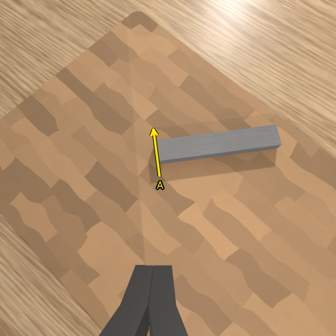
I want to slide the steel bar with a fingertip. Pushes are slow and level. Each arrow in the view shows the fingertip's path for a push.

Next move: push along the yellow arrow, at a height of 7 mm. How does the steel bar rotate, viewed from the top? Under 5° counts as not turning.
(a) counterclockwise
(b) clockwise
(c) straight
b
